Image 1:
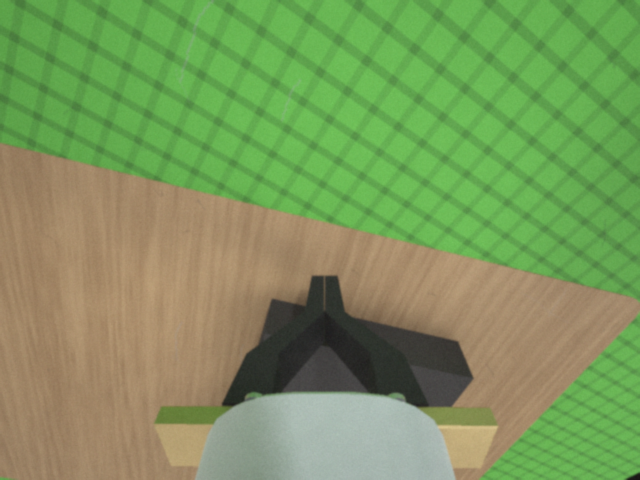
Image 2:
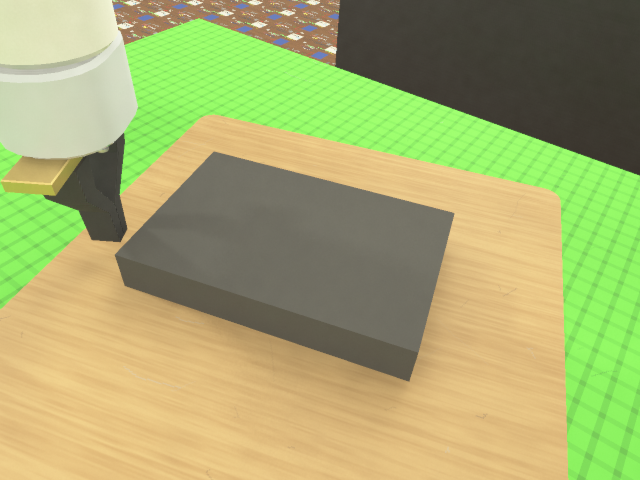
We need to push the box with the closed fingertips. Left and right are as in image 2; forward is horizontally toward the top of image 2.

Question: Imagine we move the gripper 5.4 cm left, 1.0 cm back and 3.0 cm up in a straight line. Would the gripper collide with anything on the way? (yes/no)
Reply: no
